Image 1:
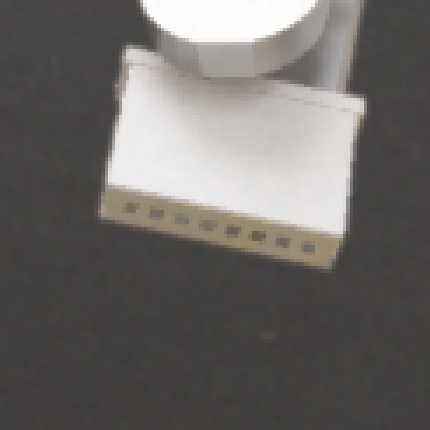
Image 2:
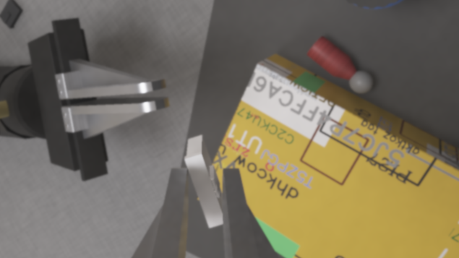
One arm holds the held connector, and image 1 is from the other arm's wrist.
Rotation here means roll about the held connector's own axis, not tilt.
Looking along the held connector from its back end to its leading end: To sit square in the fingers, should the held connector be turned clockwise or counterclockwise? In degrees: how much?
18.1° clockwise

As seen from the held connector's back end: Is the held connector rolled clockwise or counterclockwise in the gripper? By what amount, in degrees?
18.1° counterclockwise

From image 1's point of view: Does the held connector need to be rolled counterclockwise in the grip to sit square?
yes

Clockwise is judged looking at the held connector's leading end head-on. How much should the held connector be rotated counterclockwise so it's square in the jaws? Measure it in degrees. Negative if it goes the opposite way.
18.1

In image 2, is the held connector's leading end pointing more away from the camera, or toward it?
away
